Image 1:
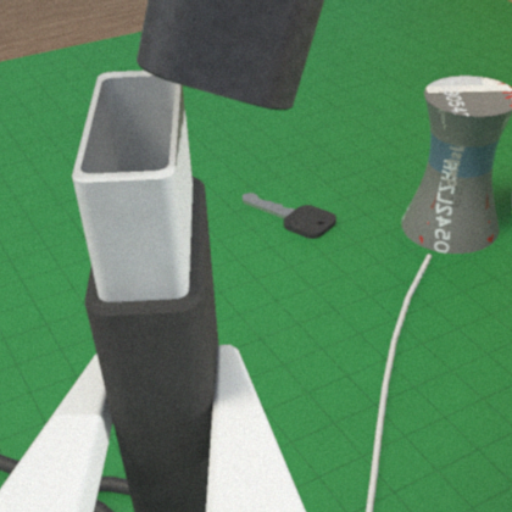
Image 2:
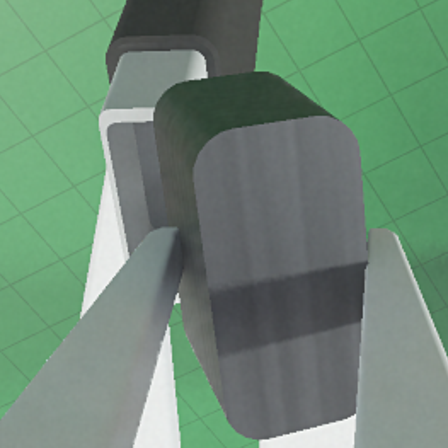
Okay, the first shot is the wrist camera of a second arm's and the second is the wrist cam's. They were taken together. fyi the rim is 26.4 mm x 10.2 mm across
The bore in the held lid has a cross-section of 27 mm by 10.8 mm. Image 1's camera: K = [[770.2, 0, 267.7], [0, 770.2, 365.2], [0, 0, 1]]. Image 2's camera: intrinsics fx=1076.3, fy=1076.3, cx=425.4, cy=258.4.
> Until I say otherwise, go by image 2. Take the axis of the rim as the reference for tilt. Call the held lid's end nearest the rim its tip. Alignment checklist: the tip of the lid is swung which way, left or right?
left
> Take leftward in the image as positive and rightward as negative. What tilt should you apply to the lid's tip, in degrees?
-14°
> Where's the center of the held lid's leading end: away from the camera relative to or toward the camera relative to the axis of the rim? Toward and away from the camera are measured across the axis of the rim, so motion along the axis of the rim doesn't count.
Toward
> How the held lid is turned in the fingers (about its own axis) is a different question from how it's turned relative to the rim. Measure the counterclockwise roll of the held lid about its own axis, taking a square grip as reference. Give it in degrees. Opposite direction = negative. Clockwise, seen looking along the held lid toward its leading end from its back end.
3
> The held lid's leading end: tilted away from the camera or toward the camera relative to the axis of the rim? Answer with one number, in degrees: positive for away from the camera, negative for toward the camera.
16
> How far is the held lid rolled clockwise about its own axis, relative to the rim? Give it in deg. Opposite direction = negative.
0
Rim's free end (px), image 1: (132, 119)
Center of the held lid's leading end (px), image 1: (213, 63)
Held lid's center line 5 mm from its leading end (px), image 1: (224, 14)
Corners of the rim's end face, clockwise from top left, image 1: (99, 72), (181, 69), (174, 178), (70, 182)
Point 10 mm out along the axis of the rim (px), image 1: (118, 27)
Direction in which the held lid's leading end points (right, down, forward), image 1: [-0.28, 0.83, 0.48]
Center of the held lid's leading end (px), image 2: (238, 216)
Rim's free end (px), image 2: (160, 211)
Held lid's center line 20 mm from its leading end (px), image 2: (289, 282)
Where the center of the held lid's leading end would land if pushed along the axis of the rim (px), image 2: (241, 192)
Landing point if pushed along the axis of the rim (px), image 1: (216, 107)
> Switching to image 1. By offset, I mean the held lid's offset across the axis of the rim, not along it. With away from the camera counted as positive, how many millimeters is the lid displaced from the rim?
1 mm
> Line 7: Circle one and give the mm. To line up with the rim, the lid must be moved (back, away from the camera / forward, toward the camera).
Forward, toward the camera, 1 mm
